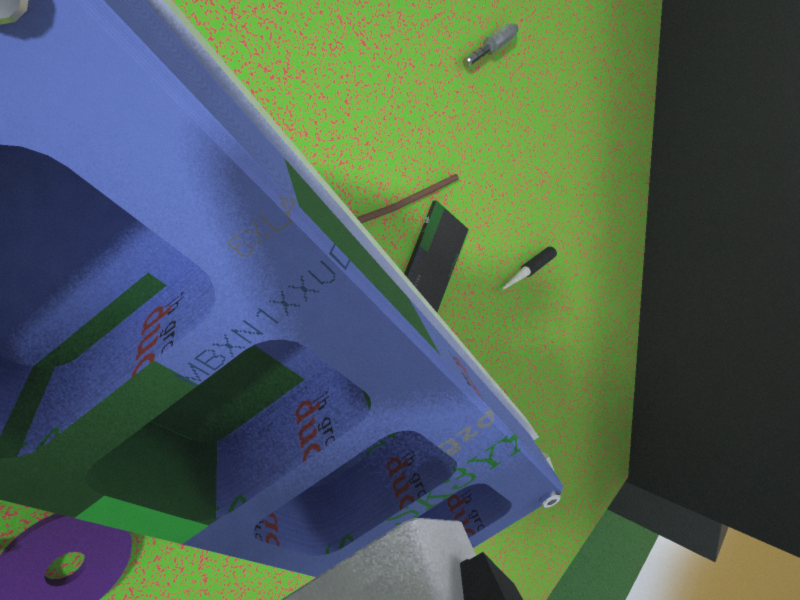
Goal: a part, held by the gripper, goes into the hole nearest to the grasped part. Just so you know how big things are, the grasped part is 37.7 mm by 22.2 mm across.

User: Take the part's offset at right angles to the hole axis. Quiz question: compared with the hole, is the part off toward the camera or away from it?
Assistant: Toward it
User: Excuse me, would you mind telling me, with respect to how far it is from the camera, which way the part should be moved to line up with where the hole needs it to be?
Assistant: Farther from the camera
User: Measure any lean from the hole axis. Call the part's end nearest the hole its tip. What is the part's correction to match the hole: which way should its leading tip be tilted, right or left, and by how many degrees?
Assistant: Right, 3 degrees
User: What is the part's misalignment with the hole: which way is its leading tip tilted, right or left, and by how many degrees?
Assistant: Left, 3 degrees
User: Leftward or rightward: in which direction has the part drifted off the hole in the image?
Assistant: Leftward
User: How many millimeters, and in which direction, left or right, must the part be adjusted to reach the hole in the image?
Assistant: 1 mm, right
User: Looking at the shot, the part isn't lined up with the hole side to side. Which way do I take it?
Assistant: Right
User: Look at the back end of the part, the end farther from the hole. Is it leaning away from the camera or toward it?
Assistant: Away
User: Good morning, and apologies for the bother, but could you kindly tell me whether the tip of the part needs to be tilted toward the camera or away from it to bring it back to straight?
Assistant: Away
